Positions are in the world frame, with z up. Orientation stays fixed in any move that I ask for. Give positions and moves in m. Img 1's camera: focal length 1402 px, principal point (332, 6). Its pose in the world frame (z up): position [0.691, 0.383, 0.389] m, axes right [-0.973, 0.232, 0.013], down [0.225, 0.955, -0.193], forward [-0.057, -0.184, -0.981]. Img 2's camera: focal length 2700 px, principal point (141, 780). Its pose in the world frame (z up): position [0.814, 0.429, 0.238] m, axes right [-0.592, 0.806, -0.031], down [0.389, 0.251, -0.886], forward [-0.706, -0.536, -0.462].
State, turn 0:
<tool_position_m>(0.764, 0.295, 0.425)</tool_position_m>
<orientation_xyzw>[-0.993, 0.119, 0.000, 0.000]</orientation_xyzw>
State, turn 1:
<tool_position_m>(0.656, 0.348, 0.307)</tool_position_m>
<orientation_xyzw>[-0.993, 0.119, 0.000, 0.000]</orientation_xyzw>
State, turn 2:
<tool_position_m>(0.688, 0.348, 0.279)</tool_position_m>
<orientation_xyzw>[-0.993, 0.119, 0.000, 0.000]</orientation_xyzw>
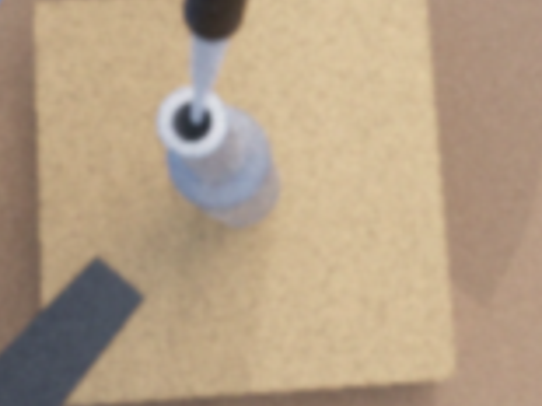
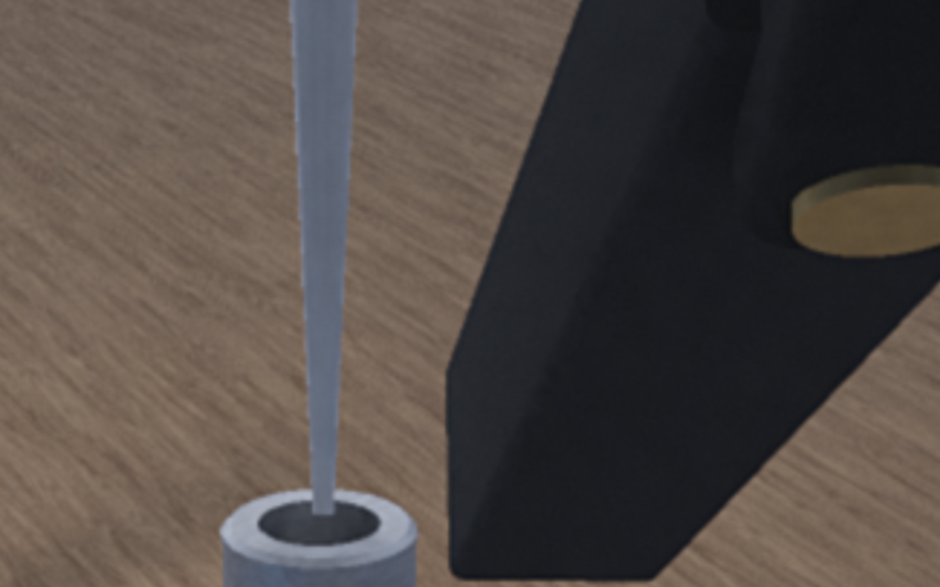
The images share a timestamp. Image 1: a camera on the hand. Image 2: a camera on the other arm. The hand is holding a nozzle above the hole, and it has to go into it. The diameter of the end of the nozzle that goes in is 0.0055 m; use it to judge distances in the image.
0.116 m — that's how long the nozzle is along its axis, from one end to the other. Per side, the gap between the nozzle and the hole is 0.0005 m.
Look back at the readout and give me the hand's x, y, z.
(0.688, 0.348, 0.279)
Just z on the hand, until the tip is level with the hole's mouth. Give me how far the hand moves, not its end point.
(0.000, 0.000, 0.000)
